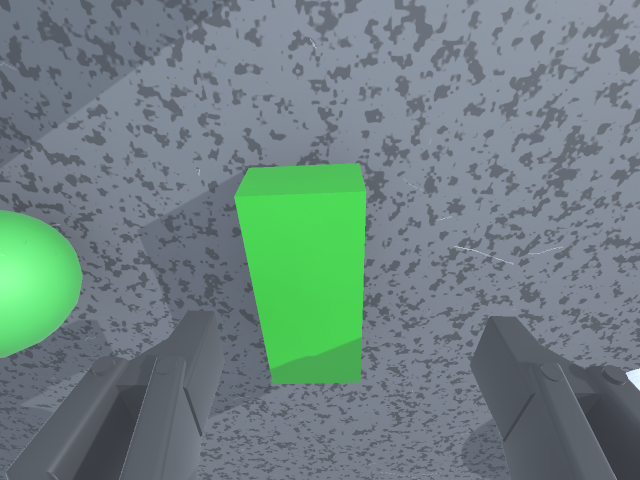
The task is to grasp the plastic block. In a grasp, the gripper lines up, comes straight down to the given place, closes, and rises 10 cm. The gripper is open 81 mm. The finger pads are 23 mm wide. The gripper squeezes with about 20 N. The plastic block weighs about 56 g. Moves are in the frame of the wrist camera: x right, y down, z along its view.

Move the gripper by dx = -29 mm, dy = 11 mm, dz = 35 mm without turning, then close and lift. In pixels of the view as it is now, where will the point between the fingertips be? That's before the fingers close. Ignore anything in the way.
[273, 341]

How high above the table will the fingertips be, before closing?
8 mm

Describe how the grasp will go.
It's held firmly, and lifts cleanly.
